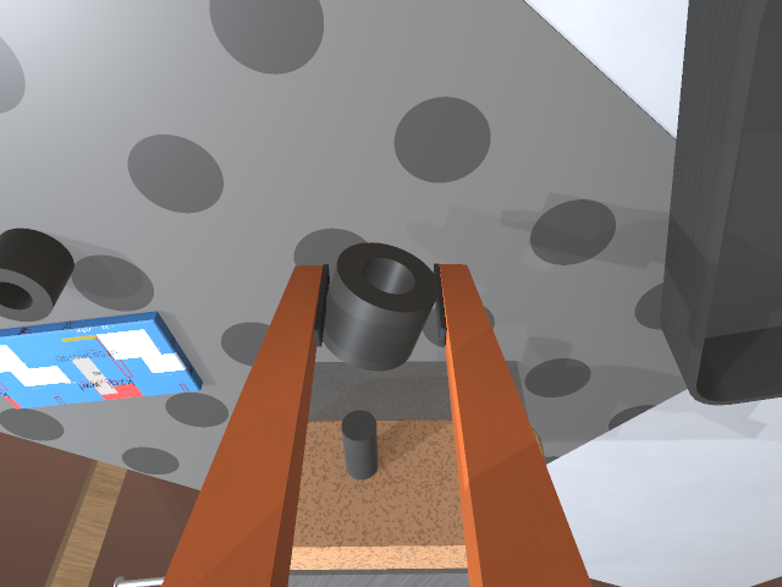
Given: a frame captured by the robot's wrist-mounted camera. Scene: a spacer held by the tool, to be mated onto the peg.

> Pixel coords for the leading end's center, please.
x=366, y=334

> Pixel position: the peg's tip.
x=359, y=425

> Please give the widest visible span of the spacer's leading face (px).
97 px

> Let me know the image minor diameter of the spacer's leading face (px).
65 px

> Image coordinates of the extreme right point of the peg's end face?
x=376, y=423

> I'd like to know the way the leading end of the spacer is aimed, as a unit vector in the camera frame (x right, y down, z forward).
[-0.29, 0.73, 0.62]

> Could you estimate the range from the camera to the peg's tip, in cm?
18.8 cm

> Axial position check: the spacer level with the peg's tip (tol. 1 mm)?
no

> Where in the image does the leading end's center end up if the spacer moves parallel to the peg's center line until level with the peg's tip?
x=371, y=425

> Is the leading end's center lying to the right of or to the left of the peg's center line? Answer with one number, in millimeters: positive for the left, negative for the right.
-3.8

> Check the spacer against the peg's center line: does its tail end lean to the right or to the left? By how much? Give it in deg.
right, 18 deg

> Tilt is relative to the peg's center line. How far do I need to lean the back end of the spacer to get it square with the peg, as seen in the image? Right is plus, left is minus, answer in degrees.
-18°

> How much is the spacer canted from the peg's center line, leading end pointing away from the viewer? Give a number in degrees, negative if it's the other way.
-4
